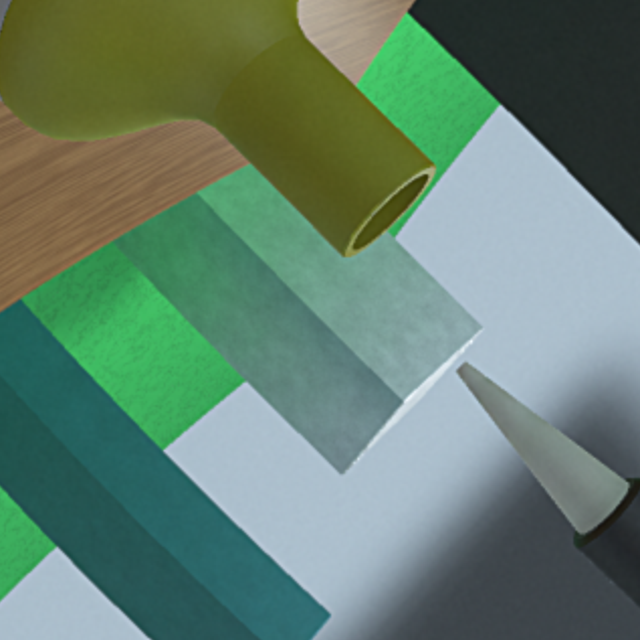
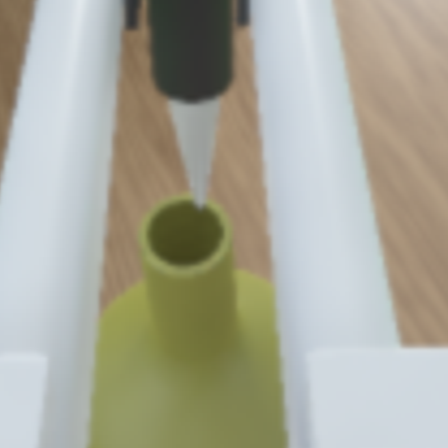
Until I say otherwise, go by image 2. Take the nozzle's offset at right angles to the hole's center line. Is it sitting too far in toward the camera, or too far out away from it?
Too far in toward the camera
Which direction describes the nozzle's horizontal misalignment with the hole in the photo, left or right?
Right
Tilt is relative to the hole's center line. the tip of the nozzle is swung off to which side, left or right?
left
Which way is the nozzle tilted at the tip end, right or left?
Left
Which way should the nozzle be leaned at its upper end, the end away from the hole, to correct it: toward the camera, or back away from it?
Toward the camera
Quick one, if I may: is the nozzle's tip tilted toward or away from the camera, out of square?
Toward
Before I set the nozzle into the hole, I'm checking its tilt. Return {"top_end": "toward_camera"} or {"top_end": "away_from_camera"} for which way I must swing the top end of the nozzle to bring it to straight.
{"top_end": "toward_camera"}
